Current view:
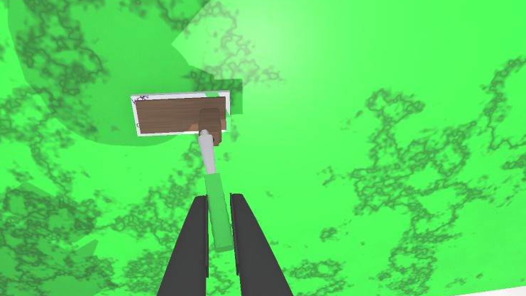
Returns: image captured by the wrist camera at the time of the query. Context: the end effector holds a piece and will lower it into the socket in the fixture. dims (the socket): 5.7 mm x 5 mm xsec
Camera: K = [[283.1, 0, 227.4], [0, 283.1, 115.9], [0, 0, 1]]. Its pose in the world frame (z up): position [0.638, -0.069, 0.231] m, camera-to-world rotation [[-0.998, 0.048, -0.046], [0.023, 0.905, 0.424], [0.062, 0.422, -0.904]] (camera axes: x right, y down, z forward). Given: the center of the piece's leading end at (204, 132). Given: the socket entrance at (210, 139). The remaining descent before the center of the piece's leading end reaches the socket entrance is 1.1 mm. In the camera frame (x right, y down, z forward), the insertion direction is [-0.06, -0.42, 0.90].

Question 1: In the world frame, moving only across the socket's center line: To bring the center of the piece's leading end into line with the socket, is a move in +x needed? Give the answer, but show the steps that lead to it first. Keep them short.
Move right ≈ 3.7 mm, along [-1.00, 0.06, 0.00]
Move away from the camera ≈ 5.9 mm, along [0.06, 1.00, 0.00]
x: 3.7 × -1.0 + 5.9 × 0.06 = -3.3 mm
Answer: No
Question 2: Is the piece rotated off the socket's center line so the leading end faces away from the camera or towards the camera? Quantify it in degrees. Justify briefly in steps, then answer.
Leading end at (204, 132)
50 mm back along its center line: (216, 202)
If it were straight, that would be at (202, 185)
The difference has a component of 19.5 px away from the camera
At about 1.73 px/mm, that's 19.5 / 1.73 = 11.3 mm
Its back end leans asin(11.3 / 50) = 13° that way, so its leading end points towards the camera
Answer: 13° towards
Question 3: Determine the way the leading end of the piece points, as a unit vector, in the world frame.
[0.12, -0.23, -0.97]
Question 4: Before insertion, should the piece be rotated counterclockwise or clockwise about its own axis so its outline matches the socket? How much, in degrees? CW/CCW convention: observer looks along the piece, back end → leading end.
Hard to tell from this view: probably between 10° clockwise and 24° counterclockwise. I'd look again from closer, or from another side.
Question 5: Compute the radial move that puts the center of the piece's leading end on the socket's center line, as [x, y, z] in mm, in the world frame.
[-3.3, 6.1, 0.0]
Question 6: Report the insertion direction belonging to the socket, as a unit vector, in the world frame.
[0.00, 0.00, -1.00]
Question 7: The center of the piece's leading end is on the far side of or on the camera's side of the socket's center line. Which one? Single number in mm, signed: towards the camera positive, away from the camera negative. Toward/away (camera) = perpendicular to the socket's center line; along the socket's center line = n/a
5.9
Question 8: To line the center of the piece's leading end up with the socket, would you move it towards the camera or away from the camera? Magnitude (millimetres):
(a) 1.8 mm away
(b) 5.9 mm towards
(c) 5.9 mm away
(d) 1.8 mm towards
c
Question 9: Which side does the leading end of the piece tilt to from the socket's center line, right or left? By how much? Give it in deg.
7° left
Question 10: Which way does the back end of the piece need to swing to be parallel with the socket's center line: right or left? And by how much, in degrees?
7° left
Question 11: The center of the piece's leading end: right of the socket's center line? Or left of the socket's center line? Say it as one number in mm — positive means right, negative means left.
-3.7
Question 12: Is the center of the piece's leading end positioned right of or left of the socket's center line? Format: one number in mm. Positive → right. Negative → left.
-3.7
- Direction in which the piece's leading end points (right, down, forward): [-0.18, -0.61, 0.77]
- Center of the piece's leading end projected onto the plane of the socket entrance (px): (204, 131)
